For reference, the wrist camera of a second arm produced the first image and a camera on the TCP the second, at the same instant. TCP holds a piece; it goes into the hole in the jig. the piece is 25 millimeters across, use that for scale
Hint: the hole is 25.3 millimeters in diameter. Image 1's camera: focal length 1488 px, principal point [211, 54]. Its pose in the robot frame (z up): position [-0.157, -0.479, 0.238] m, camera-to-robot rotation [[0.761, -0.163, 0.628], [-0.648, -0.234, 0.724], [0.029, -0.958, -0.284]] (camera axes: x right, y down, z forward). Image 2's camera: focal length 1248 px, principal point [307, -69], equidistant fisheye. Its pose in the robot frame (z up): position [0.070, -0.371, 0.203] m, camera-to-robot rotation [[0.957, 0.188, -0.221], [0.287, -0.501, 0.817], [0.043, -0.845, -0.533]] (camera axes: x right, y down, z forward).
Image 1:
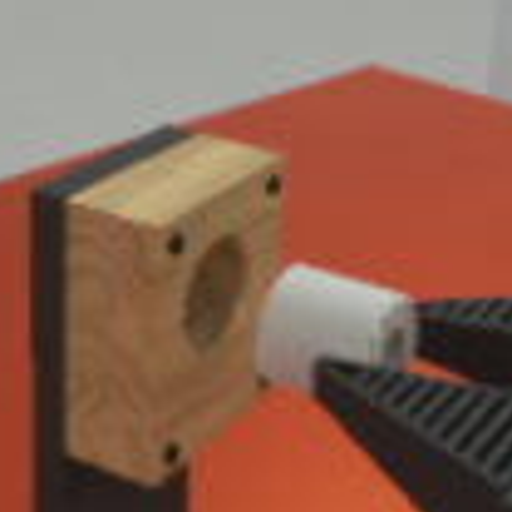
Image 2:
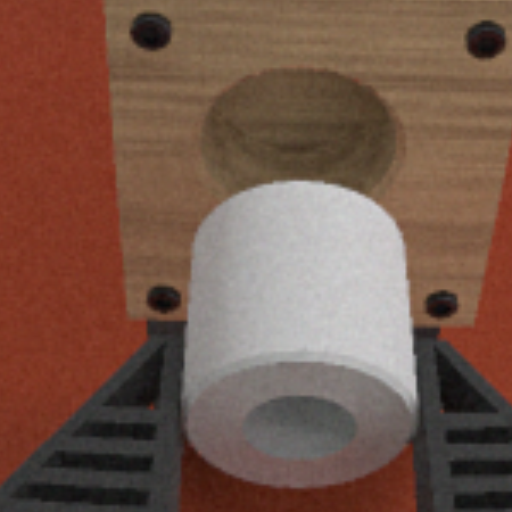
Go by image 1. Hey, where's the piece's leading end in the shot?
[285, 324]
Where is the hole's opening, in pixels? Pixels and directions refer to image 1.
[218, 296]
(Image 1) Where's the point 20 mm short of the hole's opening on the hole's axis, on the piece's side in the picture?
[298, 321]
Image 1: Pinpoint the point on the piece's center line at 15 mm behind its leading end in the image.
[348, 343]
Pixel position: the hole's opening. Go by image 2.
[298, 151]
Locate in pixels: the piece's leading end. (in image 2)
[298, 256]
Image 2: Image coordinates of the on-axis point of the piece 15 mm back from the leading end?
[298, 355]
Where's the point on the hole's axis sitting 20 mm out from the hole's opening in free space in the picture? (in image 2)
[299, 266]
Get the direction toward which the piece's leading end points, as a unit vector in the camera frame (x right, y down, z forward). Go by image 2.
[-0.01, -0.53, 0.85]
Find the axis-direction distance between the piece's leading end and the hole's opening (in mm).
17.1
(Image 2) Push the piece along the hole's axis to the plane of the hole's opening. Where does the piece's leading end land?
[297, 159]
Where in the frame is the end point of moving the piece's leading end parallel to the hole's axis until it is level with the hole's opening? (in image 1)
[217, 303]
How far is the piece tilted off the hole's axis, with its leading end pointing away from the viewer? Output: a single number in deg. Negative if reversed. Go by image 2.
0.0
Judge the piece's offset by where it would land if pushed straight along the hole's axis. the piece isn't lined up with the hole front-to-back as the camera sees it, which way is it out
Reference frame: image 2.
back, away from the camera
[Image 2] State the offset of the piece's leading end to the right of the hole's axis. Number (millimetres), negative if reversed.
-0.1
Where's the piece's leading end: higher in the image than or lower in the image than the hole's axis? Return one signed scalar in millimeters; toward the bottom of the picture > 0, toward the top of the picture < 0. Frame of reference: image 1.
1.3
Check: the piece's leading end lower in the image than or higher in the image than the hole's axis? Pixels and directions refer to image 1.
Lower
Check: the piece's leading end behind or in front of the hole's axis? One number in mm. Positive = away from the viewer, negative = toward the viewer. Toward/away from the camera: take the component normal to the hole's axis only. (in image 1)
0.7
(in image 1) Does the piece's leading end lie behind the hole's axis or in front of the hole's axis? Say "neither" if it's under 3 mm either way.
neither
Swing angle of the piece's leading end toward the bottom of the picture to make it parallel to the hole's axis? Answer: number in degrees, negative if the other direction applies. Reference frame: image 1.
0.0
